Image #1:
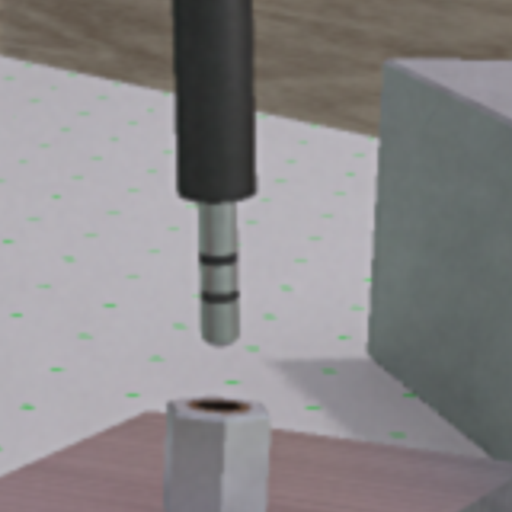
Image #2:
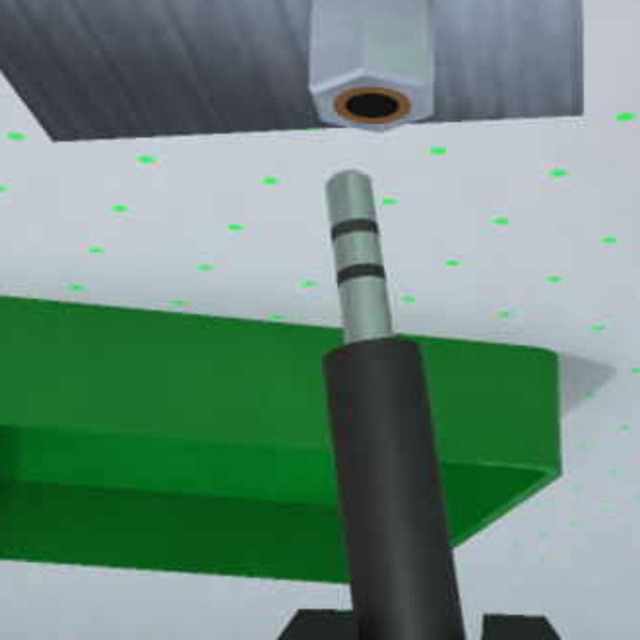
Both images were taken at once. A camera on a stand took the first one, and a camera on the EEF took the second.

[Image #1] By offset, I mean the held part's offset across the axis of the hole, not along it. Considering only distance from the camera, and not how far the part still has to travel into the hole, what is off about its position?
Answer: It is too far from the camera

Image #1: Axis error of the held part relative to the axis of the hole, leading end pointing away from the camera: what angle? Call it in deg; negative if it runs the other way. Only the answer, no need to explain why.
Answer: 7.6

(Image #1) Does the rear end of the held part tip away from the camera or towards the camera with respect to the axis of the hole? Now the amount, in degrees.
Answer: Towards, 7.6°

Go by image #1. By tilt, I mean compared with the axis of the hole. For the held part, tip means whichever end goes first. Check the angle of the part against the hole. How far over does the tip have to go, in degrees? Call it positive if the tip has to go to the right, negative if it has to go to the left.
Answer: -4.0°

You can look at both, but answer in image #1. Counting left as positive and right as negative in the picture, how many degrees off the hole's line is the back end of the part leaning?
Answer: 4.0°

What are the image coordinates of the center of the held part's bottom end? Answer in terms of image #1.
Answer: (220, 342)

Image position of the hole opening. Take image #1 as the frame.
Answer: (219, 406)

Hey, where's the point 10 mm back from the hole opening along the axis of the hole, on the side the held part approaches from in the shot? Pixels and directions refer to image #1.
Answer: (224, 296)

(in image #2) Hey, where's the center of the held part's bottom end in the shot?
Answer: (347, 177)

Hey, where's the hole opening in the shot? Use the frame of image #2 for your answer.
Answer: (371, 105)

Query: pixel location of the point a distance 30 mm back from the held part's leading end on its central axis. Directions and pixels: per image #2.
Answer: (403, 583)

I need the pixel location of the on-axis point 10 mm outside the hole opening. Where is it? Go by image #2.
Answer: (369, 228)

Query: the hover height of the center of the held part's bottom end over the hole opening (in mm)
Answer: 5 mm

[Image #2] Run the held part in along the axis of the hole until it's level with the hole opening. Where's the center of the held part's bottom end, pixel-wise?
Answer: (349, 112)

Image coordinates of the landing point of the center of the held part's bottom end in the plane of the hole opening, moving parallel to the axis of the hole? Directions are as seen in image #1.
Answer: (217, 401)
